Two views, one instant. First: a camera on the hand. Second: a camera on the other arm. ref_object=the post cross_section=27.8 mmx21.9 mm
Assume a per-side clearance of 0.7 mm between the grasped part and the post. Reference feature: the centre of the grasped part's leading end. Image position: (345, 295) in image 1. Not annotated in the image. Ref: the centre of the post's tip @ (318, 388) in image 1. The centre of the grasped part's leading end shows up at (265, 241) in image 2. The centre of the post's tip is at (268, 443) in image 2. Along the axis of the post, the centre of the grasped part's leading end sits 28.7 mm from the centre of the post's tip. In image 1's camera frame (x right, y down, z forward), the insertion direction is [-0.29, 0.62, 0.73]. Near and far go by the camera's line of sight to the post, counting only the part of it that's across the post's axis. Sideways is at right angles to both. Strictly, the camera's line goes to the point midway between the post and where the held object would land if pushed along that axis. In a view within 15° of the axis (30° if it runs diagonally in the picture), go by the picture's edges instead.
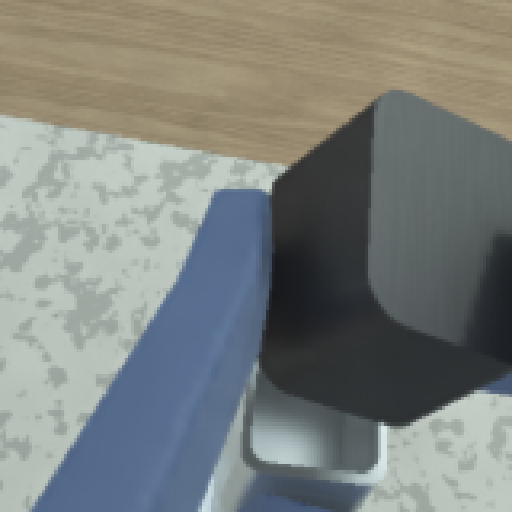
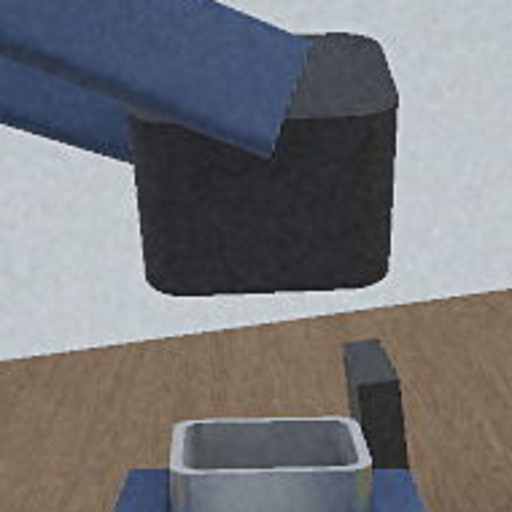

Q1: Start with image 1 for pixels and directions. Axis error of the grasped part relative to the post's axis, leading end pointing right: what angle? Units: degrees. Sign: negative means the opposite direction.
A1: -20
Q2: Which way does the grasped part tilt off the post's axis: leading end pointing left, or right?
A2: Left
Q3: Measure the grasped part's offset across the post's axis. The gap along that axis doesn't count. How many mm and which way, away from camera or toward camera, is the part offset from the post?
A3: 1.3 mm toward the camera.
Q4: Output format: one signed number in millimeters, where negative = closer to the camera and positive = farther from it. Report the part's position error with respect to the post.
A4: -1.3
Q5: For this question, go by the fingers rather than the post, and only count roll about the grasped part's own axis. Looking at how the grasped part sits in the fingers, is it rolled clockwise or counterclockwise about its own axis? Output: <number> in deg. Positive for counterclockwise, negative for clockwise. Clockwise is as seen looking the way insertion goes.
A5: -1
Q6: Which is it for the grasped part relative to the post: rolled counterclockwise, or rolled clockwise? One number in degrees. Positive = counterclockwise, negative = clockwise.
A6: 0
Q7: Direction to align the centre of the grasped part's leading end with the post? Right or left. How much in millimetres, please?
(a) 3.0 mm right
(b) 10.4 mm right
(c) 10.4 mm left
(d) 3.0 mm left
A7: a
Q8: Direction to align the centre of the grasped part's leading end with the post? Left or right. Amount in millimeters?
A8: Right, 3.0 mm
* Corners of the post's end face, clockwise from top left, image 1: (255, 295), (390, 316), (386, 487), (238, 470)
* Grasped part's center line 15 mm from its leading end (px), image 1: (413, 252)
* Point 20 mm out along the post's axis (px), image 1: (352, 327)
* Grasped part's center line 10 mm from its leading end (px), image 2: (263, 176)
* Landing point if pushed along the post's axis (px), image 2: (267, 435)
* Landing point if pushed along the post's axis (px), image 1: (297, 386)
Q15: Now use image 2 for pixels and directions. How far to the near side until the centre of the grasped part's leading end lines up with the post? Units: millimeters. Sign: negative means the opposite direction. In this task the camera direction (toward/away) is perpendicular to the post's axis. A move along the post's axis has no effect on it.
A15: 3.3
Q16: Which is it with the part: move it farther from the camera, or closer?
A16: Move it closer to the camera, 3.3 mm.
